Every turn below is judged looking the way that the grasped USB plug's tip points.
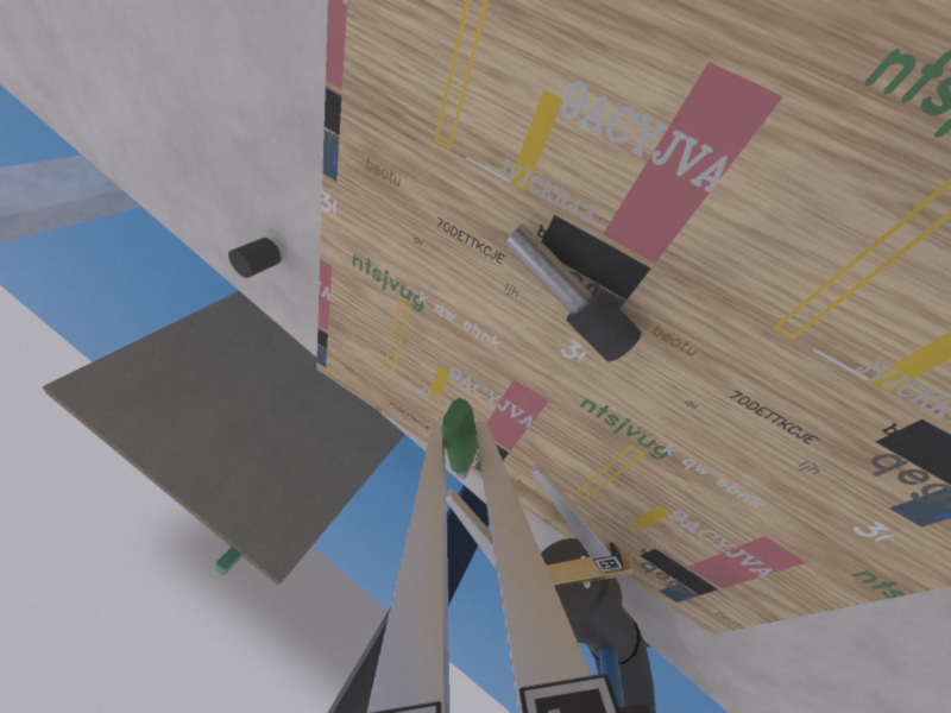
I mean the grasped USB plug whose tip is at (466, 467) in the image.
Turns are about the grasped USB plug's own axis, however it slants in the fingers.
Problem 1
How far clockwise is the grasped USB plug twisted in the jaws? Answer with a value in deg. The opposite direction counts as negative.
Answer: 32

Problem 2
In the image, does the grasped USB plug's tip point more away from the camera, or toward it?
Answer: away
